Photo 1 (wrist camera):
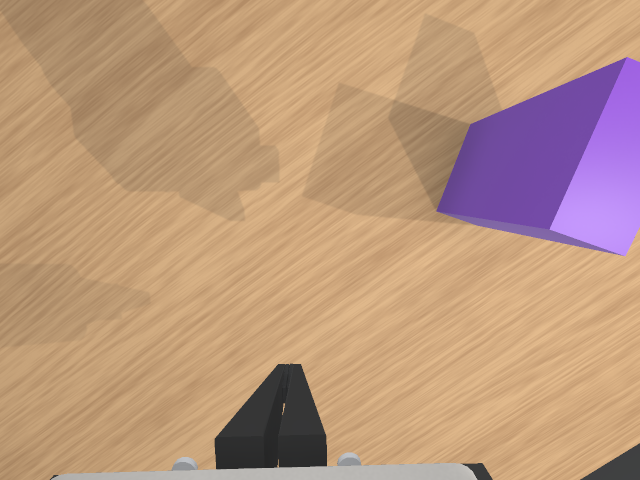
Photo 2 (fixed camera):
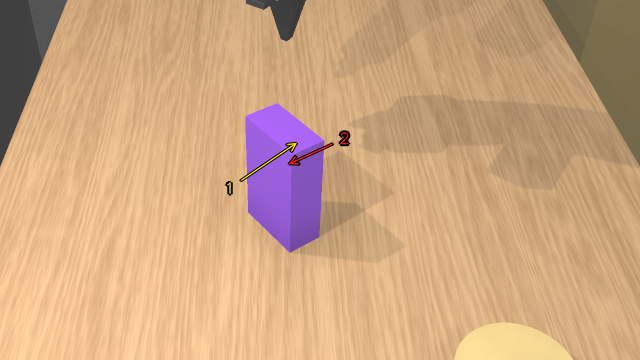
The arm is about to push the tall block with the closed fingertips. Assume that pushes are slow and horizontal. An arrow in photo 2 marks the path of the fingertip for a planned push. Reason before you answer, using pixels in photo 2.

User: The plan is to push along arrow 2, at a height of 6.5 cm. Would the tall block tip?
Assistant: Center of mass: (283, 178)
Path: (332, 144) to (289, 163)
The push is 6.5 cm up, and the edge of the base is 1.6 cm past the center of mass.
Tipping takes table friction over about 0.2, and most tables have more.
Answer: Yes.
